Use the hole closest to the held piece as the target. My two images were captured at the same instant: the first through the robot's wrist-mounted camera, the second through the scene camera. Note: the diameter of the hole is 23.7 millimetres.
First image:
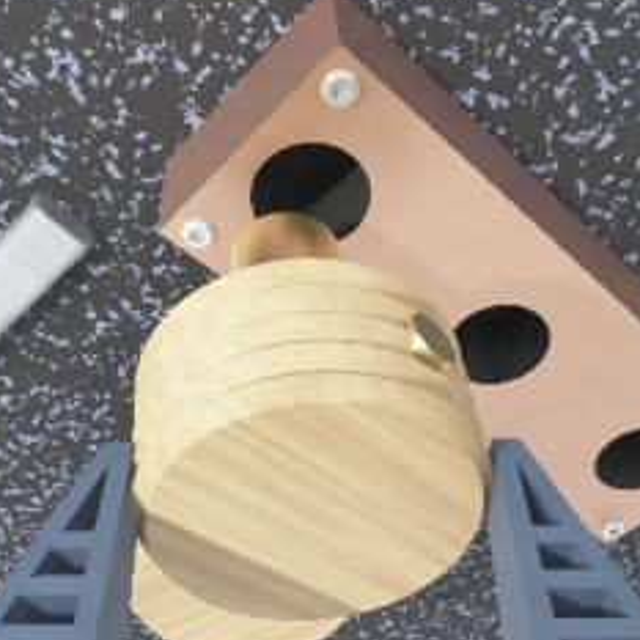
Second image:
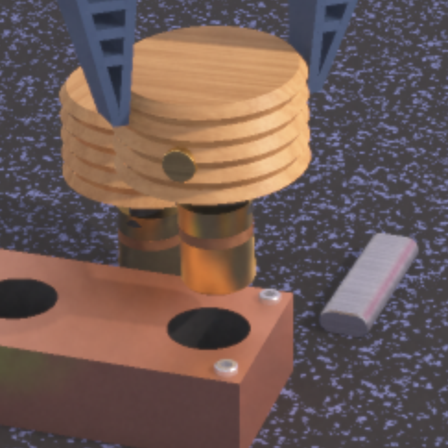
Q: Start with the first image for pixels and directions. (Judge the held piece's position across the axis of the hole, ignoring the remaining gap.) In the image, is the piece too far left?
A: Yes

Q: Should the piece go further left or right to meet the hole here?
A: right

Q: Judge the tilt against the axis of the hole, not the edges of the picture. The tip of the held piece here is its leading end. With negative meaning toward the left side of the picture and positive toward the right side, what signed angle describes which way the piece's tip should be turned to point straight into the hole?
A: +3°

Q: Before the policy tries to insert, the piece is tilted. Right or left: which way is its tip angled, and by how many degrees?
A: Left, 3 degrees

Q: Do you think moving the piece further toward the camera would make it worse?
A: No

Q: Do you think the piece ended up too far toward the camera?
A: No
